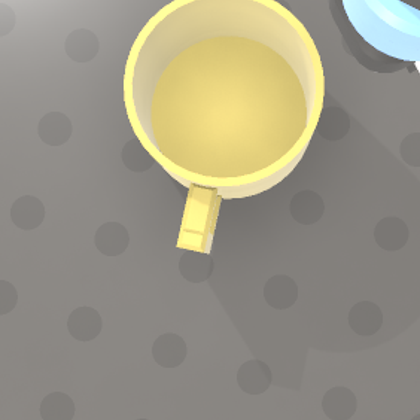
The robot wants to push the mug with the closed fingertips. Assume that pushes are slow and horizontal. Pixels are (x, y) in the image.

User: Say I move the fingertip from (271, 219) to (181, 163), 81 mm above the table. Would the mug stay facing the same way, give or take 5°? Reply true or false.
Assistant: false
